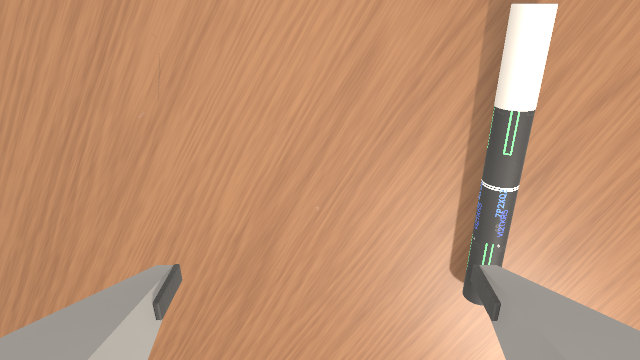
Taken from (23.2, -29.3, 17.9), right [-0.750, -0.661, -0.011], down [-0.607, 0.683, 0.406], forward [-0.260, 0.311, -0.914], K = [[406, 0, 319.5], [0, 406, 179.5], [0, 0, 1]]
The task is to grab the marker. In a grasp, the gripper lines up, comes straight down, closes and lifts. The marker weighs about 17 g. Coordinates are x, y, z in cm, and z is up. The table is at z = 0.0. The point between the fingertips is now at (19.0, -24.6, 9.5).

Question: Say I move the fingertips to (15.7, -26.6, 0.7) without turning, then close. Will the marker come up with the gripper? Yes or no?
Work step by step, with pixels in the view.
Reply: Open fingertips: (328, 166) and (488, 165)
Their height above the table: 0.7 cm
Way in: a finger hits the marker at (504, 177).
Answer: No

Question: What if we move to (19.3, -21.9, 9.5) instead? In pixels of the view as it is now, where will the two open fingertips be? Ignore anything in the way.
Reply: (117, 327) and (386, 327)
